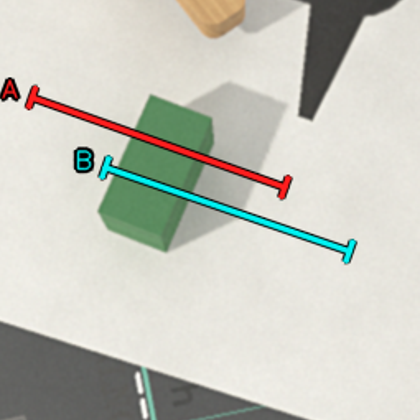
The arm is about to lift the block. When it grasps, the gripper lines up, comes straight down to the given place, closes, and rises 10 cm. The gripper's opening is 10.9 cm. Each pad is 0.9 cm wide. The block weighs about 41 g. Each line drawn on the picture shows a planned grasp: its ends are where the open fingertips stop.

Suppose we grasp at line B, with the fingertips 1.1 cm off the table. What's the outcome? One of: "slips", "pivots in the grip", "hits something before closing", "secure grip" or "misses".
secure grip
